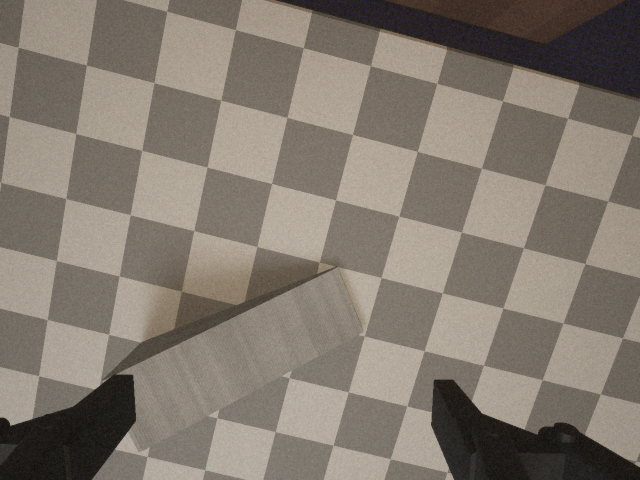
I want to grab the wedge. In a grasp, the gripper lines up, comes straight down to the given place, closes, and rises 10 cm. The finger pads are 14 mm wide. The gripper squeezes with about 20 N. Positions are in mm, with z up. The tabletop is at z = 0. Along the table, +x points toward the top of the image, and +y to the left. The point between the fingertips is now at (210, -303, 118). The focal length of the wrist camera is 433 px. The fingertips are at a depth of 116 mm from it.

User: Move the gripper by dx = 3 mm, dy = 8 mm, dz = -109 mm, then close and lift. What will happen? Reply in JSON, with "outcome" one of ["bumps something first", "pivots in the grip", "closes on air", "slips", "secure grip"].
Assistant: {"outcome": "slips"}

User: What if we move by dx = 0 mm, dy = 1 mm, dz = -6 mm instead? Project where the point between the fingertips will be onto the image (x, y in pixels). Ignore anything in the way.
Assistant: (283, 388)

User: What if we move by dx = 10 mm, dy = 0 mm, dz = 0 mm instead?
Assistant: (282, 366)

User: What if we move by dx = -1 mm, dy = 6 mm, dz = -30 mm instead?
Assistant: (274, 355)

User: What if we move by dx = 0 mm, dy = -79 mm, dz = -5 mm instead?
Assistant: (568, 392)
